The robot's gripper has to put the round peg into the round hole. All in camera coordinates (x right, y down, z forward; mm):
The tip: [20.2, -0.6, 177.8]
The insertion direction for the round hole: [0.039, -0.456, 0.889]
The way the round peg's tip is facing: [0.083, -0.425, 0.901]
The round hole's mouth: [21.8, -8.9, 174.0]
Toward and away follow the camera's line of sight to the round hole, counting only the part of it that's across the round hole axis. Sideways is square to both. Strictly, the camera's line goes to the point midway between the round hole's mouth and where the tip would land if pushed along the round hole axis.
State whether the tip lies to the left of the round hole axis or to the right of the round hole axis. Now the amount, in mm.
left, 3 mm

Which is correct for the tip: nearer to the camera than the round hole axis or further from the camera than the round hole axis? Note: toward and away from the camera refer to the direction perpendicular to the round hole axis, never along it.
further

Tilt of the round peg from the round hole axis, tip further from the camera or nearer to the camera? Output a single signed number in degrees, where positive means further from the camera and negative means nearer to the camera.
2

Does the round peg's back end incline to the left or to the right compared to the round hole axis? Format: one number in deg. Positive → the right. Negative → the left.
-2
